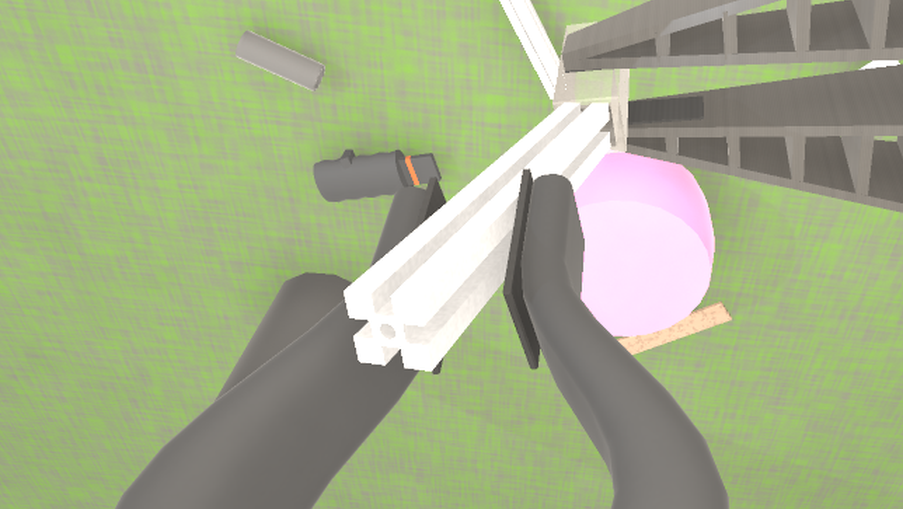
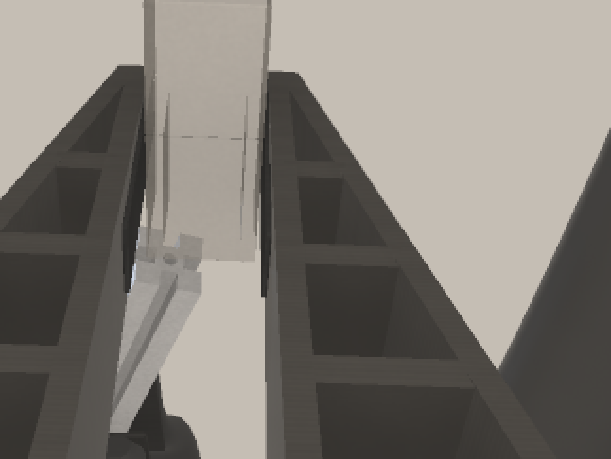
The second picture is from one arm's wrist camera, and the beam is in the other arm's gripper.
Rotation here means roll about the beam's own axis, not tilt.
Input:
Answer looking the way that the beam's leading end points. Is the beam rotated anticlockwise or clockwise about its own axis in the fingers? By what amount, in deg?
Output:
Clockwise, 4°
